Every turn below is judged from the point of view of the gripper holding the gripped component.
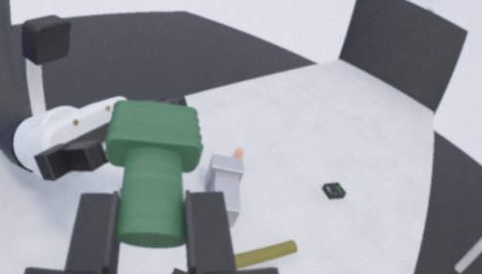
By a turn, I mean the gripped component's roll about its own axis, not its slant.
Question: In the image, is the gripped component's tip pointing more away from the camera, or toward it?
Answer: away

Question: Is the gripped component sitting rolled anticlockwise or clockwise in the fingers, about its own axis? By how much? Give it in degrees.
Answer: clockwise, 8.5°

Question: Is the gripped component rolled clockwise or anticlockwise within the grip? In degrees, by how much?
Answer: clockwise, 8.5°
